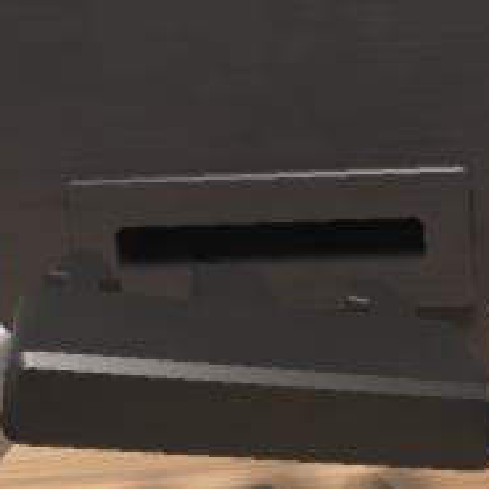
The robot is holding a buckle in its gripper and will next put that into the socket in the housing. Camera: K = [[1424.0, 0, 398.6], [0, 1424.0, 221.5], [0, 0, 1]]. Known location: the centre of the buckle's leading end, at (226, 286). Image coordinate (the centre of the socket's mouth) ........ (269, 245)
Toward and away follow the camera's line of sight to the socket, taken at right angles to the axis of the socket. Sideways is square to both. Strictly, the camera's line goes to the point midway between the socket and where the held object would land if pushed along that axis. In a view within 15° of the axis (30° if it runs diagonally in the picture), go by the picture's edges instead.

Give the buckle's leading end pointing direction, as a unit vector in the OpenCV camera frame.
[-0.20, -0.25, 0.95]
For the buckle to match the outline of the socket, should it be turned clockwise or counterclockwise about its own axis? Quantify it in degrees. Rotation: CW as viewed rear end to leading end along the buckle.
12° counterclockwise
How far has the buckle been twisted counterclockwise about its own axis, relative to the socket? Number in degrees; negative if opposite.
-12
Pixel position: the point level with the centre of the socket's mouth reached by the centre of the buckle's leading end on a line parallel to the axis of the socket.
(263, 223)
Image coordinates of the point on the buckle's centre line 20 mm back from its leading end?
(245, 349)
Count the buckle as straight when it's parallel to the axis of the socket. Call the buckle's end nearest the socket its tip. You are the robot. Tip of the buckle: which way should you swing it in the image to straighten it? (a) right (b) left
a
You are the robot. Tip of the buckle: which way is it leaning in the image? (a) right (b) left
b
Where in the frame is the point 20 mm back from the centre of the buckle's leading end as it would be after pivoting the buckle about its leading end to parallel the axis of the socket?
(188, 351)
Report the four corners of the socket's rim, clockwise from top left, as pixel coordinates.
(114, 227), (423, 216), (425, 263), (118, 273)
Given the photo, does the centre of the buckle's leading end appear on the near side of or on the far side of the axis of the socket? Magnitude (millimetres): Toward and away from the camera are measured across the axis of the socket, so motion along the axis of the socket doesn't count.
2.1 mm to the near side
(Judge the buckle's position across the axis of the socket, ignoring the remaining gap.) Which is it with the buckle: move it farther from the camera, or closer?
Move it farther from the camera, 2.1 mm.
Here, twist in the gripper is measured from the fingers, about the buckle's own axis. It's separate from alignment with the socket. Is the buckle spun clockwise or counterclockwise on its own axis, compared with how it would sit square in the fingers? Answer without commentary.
clockwise
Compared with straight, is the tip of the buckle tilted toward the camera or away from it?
The tip is tilted 8° away from the camera.
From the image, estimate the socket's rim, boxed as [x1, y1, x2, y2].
[114, 216, 425, 273]
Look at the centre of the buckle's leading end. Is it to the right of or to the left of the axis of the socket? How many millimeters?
2.0 mm left
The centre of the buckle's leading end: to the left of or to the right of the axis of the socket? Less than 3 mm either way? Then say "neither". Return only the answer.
neither
